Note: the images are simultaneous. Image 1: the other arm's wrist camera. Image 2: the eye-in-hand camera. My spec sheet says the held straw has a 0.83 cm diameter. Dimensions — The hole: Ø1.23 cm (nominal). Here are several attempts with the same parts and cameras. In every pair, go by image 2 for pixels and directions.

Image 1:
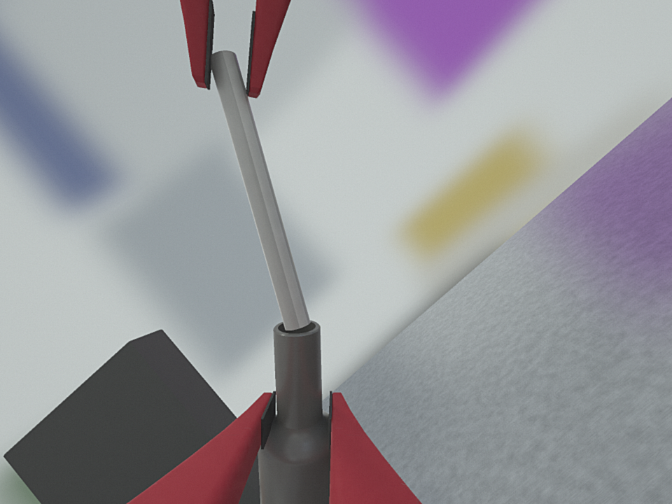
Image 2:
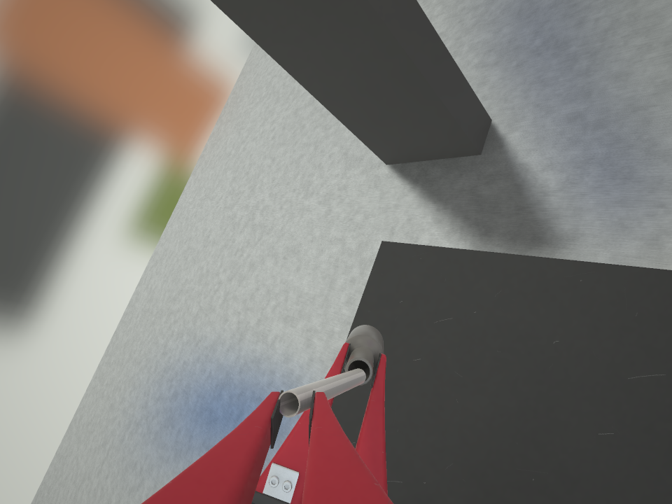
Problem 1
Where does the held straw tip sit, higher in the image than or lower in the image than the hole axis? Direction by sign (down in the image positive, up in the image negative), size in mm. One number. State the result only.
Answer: 2
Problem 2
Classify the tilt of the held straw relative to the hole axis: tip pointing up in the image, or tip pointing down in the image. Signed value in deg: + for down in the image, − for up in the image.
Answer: 8
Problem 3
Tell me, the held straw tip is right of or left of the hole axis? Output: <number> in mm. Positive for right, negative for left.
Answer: 0
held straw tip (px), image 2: [358, 376]
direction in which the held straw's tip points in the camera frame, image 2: [0.33, 0.21, 0.92]

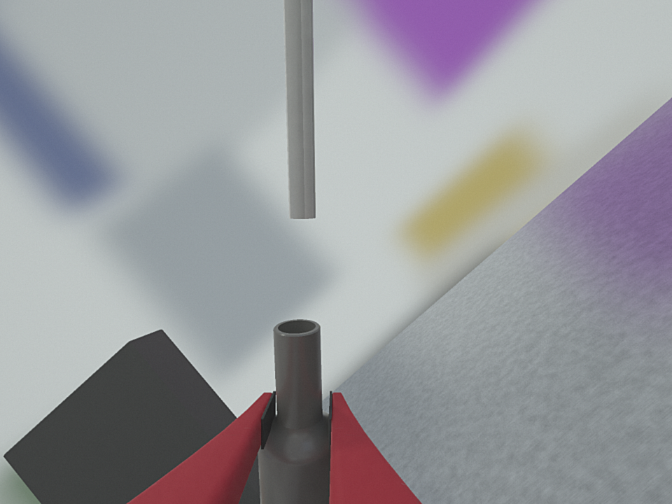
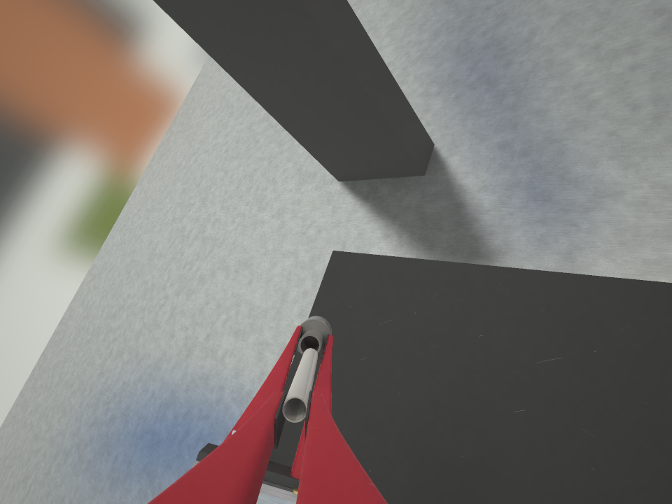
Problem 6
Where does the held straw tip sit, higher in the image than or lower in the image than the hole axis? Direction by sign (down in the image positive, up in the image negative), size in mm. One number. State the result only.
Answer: 1
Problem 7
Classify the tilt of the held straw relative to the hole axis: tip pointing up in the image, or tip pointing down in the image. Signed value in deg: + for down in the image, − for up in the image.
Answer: -3
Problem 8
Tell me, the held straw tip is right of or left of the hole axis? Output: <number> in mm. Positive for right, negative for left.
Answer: 3
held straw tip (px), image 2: [310, 355]
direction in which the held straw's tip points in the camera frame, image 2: [-0.01, 0.08, 1.00]

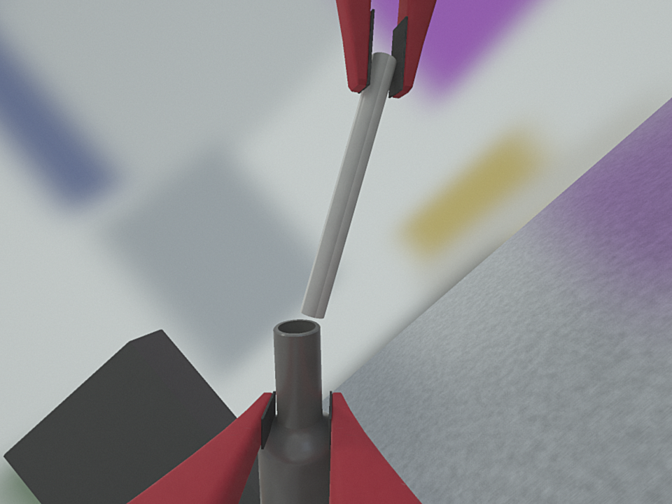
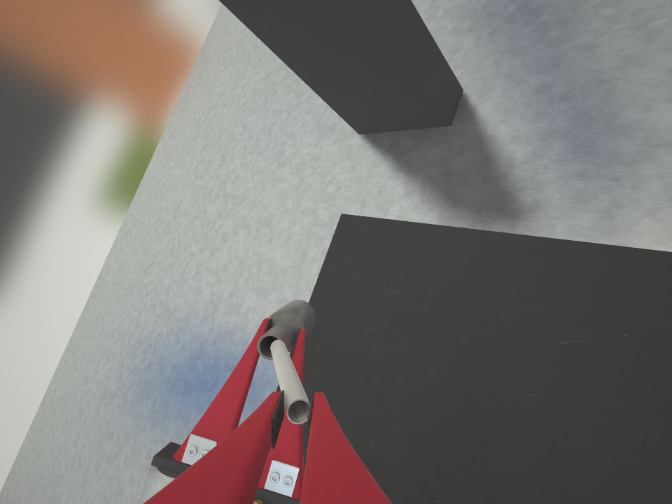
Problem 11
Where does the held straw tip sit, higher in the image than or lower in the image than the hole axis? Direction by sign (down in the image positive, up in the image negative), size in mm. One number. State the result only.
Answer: -1
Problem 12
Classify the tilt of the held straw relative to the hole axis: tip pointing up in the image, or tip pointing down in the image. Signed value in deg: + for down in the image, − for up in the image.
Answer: 1
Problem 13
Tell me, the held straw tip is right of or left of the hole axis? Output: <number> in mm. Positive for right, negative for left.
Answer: 5
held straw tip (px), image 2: [277, 347]
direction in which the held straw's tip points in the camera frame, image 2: [-0.24, 0.01, 0.97]
